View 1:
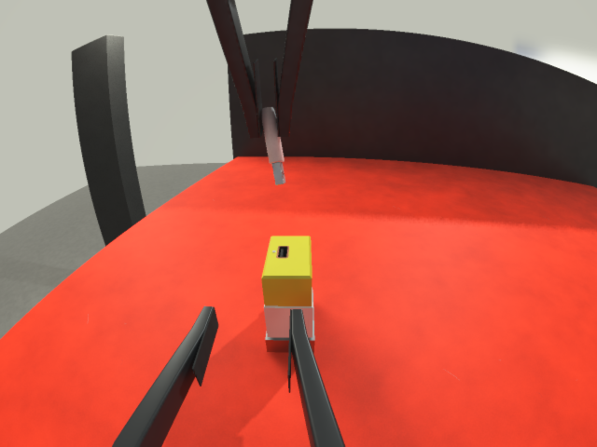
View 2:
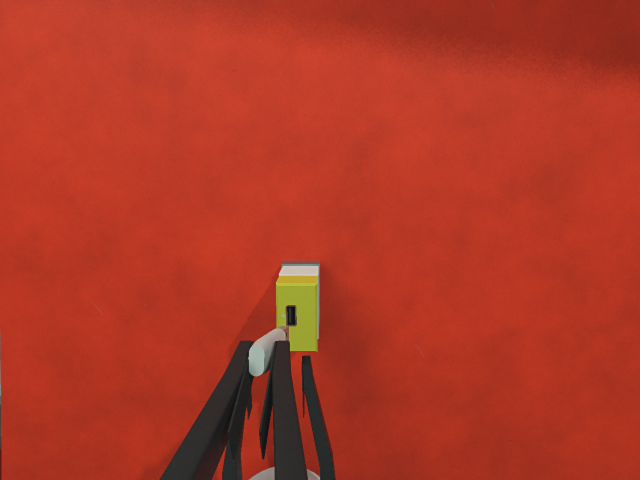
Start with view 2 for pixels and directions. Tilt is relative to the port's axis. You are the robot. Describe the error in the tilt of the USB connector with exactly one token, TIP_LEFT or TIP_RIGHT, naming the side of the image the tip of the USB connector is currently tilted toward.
TIP_RIGHT
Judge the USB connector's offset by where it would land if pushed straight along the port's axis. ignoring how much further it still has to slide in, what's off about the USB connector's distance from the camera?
it's too close
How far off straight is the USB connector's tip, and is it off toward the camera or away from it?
11°, away from the camera
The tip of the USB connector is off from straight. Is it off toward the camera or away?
away
